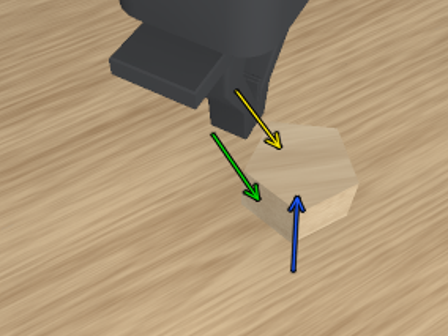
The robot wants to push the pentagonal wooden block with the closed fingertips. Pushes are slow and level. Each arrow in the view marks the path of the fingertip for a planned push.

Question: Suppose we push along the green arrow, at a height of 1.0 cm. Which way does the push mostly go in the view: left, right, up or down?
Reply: down

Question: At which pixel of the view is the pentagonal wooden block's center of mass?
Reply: [298, 179]

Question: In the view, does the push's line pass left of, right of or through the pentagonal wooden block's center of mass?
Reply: Left of it

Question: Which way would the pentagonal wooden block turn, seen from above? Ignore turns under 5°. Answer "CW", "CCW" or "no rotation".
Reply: CCW
